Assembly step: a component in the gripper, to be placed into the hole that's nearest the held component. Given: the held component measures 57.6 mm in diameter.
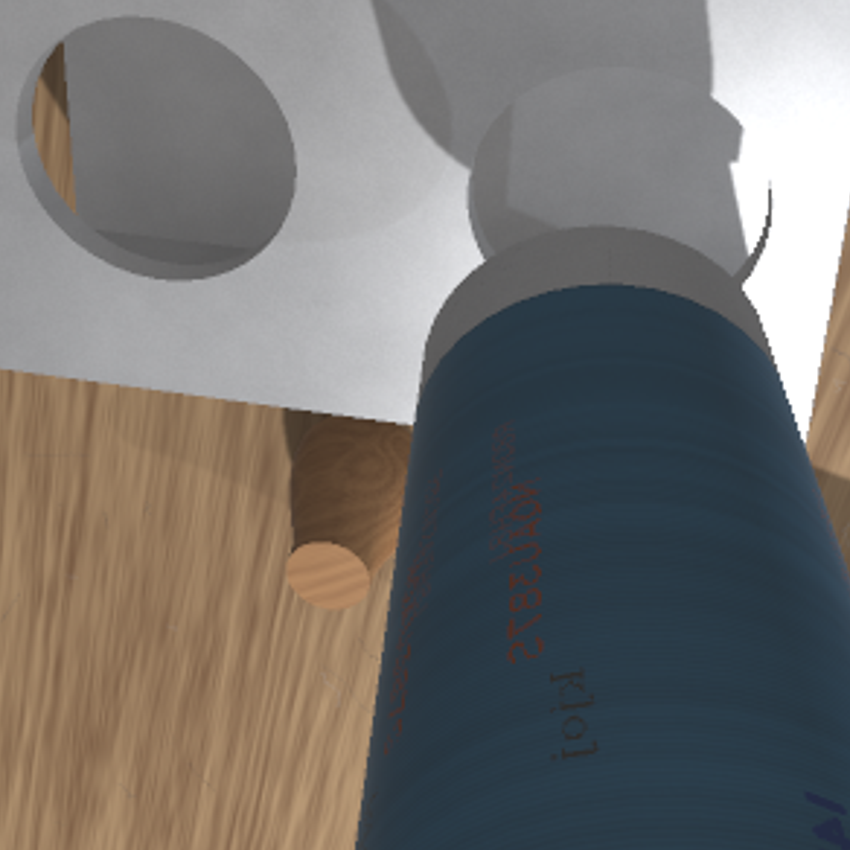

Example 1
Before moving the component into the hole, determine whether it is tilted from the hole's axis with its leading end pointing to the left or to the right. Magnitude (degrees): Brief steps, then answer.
Leading end at (595, 369)
50 mm back along its center line: (621, 640)
If it were straight, that would be at (575, 632)
The difference has a component of 46.7 px to the right
At about 8.24 px/mm, that's 46.7 / 8.24 = 5.7 mm
Its tail end leans asin(5.7 / 50) = 7° that way, so its leading end points to the left
=> left, 7 degrees
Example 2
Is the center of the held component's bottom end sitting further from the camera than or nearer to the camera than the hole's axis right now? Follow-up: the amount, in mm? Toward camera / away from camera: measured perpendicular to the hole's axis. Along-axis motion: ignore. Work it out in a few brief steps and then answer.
Leading end at (595, 369), hole at (617, 207)
Gap along the axis ≈ 34.8 mm
Pushed straight in, it lands at (604, 256)
Its miss has a component of 50.1 px further from the camera
Scale that way ≈ 4.49 px/mm
Offset = 50.1 / 4.49 = 11.2 mm
=> further, 11.2 mm
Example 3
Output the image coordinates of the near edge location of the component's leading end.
(605, 230)
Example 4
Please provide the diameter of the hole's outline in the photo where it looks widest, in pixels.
305 px
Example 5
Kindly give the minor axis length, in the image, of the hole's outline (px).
268 px
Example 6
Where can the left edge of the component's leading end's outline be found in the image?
(435, 365)
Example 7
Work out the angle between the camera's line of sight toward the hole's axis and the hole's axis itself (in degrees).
29 degrees
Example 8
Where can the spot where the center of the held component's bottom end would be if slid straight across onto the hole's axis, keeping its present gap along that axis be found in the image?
(610, 313)
